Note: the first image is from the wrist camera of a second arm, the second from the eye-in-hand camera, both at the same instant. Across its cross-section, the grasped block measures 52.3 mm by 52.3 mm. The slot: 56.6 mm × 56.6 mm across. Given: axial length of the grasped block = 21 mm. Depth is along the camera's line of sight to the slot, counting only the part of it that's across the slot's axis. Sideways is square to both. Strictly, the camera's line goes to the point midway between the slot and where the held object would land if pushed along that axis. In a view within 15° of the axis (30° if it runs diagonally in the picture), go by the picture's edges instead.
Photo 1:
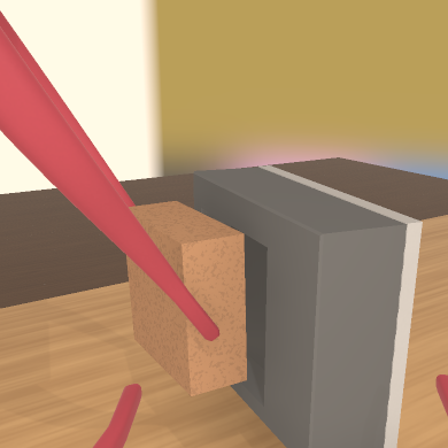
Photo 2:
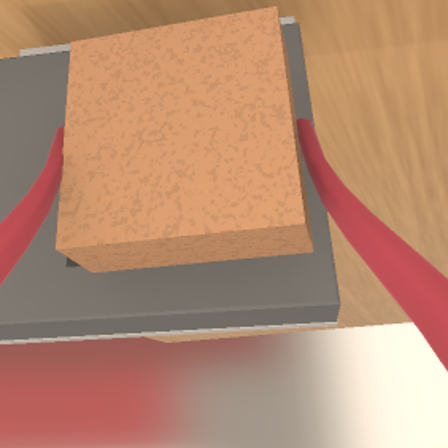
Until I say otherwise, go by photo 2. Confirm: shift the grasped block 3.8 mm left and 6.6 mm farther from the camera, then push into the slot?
No. Tilt the grasped block's back end 3.7° right and 3.2° closer to the camera, pivoting on its leading end. Then make that move, and push it straight in.
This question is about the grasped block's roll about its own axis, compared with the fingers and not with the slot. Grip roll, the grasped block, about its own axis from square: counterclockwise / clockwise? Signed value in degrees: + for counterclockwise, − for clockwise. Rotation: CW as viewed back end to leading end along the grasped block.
0.3
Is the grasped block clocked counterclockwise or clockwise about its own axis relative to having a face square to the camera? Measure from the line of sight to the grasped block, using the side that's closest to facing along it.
Clockwise
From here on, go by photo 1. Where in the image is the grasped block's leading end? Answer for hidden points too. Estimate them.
(210, 286)
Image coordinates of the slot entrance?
(230, 302)
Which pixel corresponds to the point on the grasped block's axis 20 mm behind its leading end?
(158, 297)
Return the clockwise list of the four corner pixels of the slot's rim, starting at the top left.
(201, 207), (267, 247), (264, 407), (203, 343)
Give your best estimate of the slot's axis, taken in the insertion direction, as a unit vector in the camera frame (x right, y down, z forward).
[0.89, -0.16, 0.44]
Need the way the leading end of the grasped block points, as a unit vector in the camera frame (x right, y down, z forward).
[0.85, -0.21, 0.49]
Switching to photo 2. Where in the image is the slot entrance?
(175, 149)
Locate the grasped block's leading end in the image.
(194, 157)
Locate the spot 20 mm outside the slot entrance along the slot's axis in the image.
(160, 118)
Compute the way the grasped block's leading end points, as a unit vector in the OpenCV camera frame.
[0.26, 0.50, 0.83]
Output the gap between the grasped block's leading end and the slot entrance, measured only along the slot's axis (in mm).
5.6 mm
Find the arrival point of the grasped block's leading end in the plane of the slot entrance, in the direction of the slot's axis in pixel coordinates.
(198, 164)
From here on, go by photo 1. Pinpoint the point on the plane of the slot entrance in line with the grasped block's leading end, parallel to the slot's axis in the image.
(224, 284)
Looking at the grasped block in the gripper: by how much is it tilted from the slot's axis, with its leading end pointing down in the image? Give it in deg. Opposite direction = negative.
-3.3
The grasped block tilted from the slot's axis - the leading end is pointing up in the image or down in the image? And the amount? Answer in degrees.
Up, 3.3°
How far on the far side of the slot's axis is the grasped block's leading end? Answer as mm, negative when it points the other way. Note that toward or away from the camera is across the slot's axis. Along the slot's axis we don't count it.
3.7
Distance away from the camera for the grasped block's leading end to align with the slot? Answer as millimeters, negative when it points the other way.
-3.7
